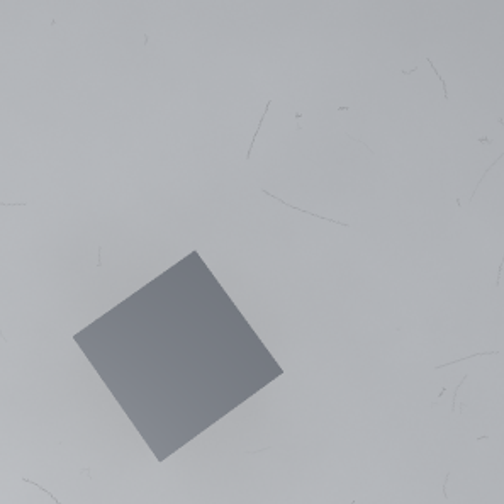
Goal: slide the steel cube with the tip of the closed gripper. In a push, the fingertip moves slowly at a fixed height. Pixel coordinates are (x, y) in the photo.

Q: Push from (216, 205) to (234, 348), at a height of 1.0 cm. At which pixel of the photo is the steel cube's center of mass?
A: (177, 358)

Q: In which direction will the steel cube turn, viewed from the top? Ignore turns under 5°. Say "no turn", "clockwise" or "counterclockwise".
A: clockwise
